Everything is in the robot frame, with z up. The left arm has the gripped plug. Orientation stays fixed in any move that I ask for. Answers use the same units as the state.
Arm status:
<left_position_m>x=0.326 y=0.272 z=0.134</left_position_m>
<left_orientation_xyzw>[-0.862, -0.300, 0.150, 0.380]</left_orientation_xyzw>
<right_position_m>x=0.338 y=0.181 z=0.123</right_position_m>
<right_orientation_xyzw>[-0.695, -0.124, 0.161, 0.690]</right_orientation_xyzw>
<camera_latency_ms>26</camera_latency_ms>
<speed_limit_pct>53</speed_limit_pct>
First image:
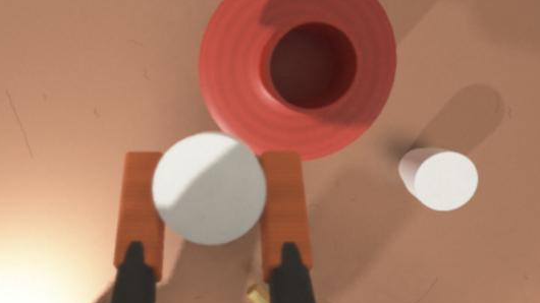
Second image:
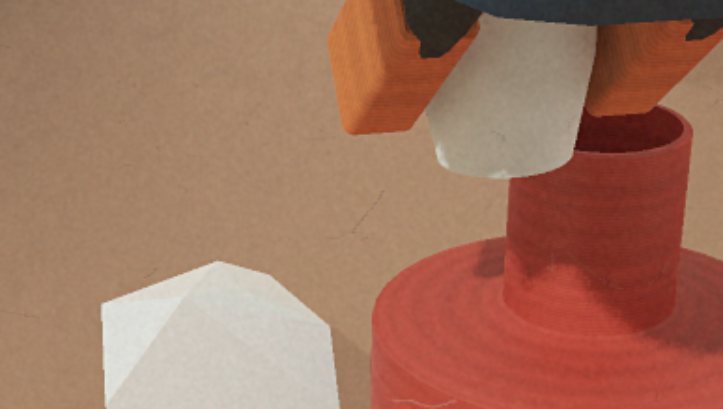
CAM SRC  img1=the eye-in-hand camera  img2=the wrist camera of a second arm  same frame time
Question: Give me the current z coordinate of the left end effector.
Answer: 0.134

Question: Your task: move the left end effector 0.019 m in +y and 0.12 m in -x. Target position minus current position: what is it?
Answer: x=-0.120 y=0.019 z=0.000
